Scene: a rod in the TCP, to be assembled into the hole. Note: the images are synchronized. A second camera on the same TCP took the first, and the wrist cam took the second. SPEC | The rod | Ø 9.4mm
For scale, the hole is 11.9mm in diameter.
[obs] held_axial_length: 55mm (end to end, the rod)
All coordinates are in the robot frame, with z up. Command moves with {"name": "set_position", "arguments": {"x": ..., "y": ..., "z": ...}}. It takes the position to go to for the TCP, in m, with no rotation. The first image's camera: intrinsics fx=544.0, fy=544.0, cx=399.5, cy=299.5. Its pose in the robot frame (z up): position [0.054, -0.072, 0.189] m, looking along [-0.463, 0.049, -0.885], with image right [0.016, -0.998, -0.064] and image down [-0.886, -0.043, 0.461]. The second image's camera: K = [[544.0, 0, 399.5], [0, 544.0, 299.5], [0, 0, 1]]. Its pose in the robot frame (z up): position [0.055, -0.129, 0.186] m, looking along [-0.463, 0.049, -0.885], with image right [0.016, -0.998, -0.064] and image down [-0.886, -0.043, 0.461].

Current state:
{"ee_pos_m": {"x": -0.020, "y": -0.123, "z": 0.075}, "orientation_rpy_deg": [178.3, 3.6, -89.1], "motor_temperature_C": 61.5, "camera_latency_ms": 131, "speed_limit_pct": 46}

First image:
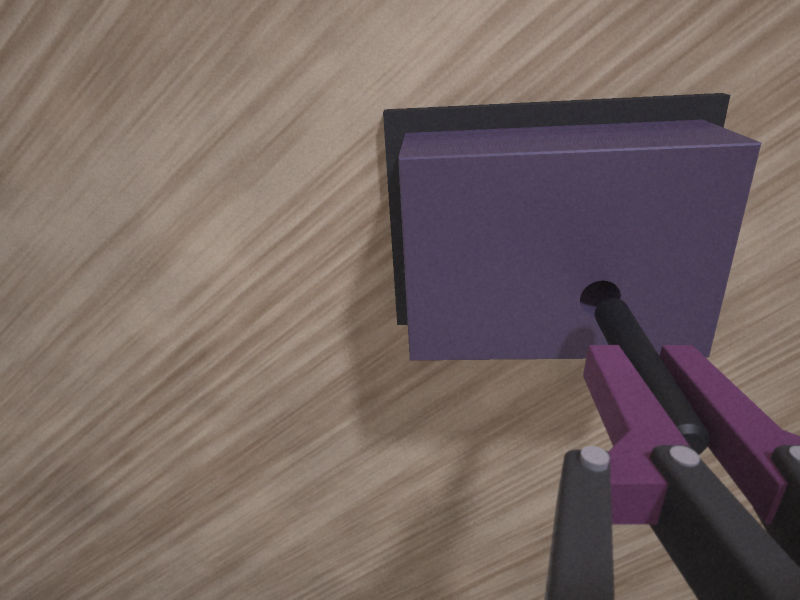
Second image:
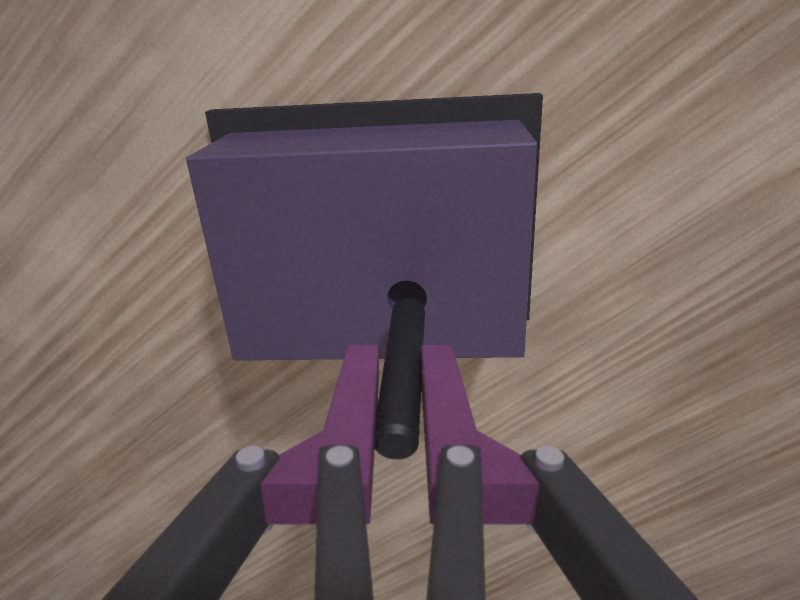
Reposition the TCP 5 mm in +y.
{"name": "set_position", "arguments": {"x": -0.020, "y": -0.118, "z": 0.075}}
